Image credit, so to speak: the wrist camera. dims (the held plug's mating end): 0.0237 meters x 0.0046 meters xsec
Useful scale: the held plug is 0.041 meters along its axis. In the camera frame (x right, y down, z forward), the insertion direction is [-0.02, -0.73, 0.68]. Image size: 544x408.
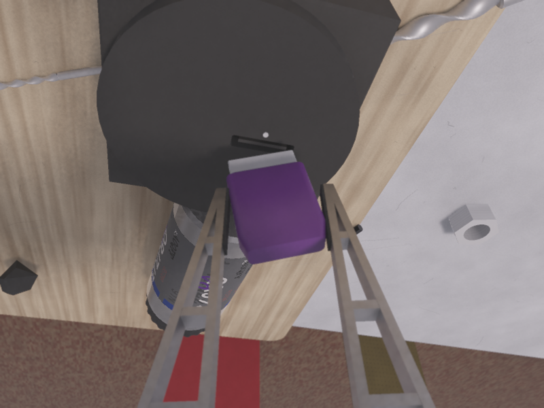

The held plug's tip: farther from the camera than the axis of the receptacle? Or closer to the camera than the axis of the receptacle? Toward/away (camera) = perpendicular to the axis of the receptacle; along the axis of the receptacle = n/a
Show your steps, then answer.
Leading end at (260, 159), receptacle at (262, 145)
Gap along the axis ≈ 10.8 mm
Pushed straight in, it lands at (260, 140)
Its miss has a component of 4.8 px closer to the camera
Scale that way ≈ 2.07 px/mm
Offset = 4.8 / 2.07 = 2.3 mm
So: closer

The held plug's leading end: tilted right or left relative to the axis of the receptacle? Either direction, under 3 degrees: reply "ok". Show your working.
Leading end at (260, 159)
30 mm back along its center line: (279, 222)
If it were straight, that would be at (261, 222)
The difference has a component of 17.9 px right
At about 3.19 px/mm, that's 17.9 / 3.19 = 5.6 mm
Its tail end leans asin(5.6 / 30) = 11° that way, so its leading end points left
So: left

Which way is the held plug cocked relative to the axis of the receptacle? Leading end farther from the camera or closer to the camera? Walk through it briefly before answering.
If it were straight, the held plug would be seen about 41° from end-on
It's seen about 43° from end-on
Its tail end leans 43 - 41 = 2° farther from the camera, so its leading end points closer to the camera
So: closer

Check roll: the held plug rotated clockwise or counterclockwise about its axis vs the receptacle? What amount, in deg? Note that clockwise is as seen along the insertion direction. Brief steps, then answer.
Across its leading end, its midline runs from (228, 165) to (292, 154)
Matched to the receptacle, that would run from (228, 158) to (291, 160)
So it's rolled about 16° counterclockwise
So: counterclockwise, 16 degrees

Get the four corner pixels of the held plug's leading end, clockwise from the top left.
(227, 160), (292, 149), (292, 159), (229, 169)

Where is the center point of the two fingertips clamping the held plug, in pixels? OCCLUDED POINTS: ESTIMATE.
(274, 191)

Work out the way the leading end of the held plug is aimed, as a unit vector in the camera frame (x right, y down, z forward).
[-0.21, -0.73, 0.65]

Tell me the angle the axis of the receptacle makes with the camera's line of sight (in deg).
39 degrees

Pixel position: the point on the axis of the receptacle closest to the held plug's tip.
(262, 164)
